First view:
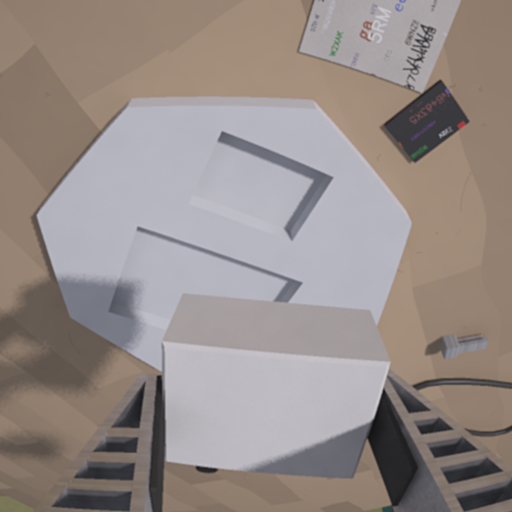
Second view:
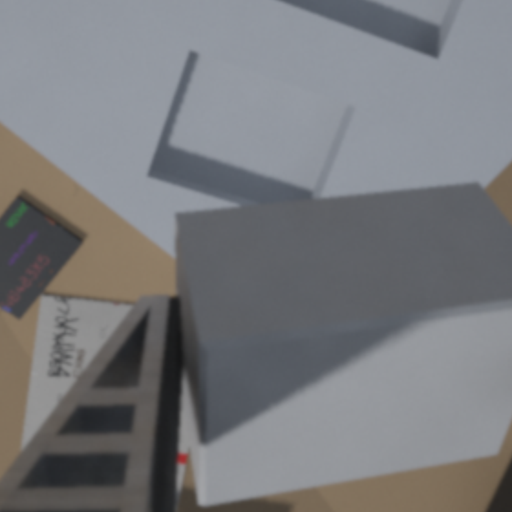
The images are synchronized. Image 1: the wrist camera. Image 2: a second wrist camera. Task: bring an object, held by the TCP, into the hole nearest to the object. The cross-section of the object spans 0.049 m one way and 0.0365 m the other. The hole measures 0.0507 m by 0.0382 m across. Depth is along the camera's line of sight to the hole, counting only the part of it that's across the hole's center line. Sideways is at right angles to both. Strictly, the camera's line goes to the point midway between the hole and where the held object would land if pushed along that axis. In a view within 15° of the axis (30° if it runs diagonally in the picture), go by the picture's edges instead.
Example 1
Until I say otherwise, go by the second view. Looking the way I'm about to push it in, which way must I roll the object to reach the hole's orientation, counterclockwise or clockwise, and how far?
Clockwise, 21°.
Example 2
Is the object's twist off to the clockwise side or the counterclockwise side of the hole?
counterclockwise
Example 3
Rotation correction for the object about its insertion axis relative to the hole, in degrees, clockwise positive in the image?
+21
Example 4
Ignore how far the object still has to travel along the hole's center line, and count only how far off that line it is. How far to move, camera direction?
1.1 mm toward the camera.
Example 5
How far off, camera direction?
1.1 mm too far from the camera.
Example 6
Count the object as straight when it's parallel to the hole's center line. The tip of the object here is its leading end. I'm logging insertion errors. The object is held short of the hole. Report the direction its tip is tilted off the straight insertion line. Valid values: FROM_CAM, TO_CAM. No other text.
TO_CAM
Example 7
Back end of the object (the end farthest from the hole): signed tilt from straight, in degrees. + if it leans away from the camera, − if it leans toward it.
20°
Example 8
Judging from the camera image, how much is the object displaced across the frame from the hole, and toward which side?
1.2 mm toward the left
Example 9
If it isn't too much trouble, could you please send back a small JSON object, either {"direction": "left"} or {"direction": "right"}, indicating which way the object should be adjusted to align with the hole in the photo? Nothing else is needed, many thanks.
{"direction": "right"}
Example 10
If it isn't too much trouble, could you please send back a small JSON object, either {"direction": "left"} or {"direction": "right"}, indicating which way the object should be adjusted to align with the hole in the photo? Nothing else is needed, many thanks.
{"direction": "right"}
